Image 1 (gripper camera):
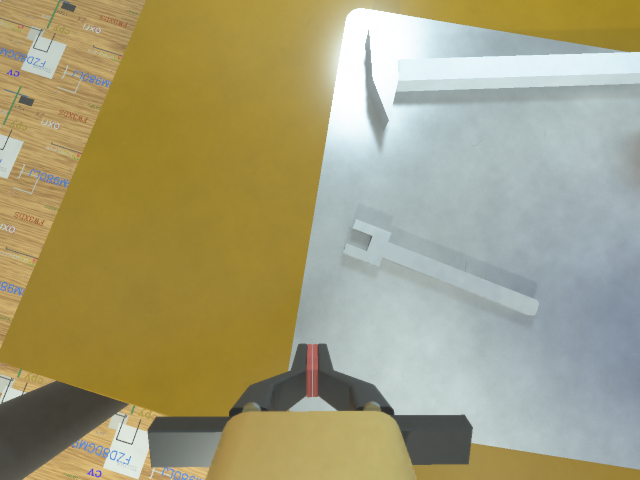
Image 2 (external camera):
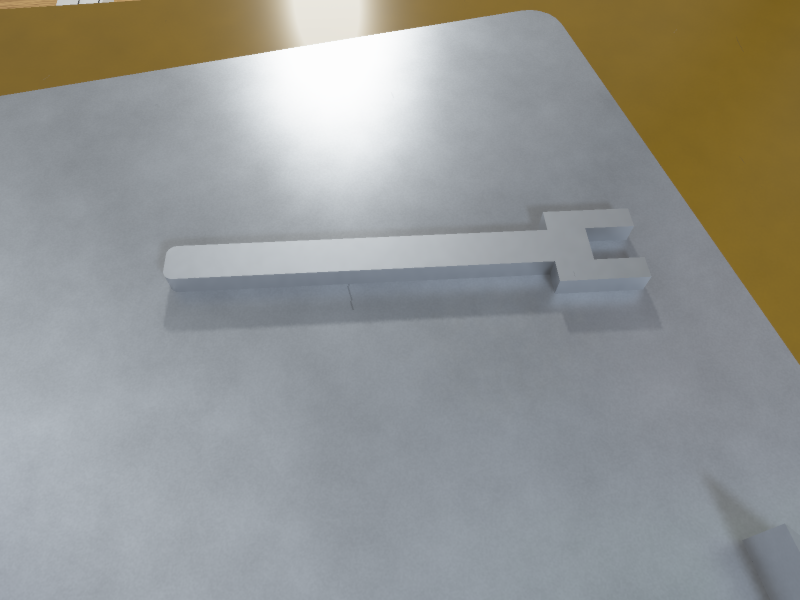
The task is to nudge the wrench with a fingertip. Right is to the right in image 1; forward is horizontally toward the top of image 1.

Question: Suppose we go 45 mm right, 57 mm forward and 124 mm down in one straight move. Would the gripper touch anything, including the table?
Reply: No
